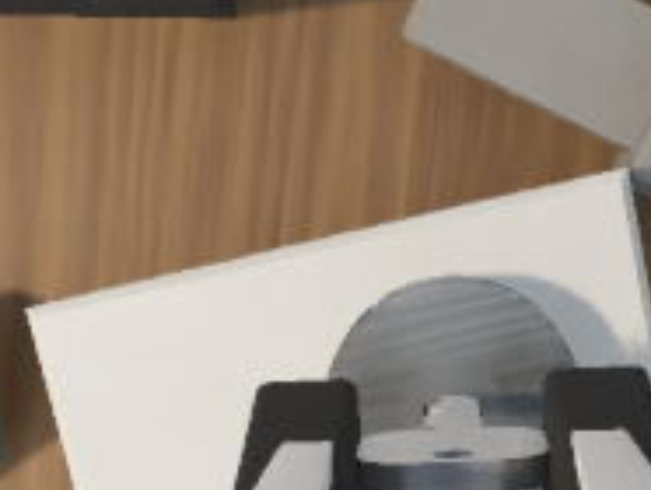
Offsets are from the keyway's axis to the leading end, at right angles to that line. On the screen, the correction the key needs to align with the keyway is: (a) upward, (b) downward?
(b) downward
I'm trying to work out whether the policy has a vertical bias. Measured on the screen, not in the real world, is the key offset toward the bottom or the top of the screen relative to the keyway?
Top
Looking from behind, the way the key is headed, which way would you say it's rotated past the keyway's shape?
Clockwise.
